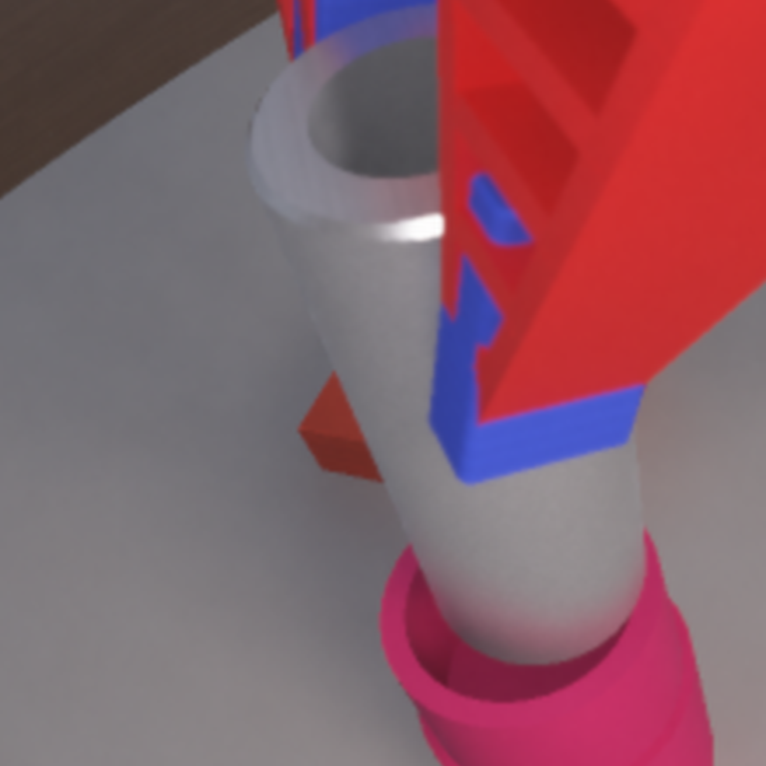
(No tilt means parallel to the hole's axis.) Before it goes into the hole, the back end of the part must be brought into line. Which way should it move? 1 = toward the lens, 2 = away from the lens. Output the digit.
2
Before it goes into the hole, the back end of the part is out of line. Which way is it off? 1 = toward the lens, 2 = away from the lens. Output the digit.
1
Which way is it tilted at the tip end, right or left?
left
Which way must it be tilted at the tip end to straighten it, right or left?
right
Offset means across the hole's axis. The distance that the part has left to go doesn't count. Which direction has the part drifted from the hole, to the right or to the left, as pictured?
It has drifted to the right.
